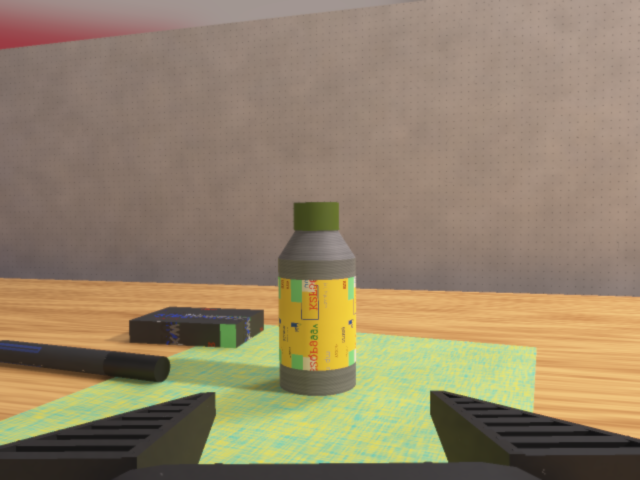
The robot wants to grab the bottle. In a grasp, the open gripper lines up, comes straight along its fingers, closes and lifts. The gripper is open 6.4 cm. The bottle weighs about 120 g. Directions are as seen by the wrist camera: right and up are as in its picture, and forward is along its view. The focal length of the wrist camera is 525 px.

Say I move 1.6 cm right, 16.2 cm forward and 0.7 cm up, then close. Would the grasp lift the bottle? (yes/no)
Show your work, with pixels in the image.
Open fingertips: (295, 308) and (401, 307)
Their height above the table: 4.8 cm
Way in: a finger hits the bottle at (294, 318).
Answer: no
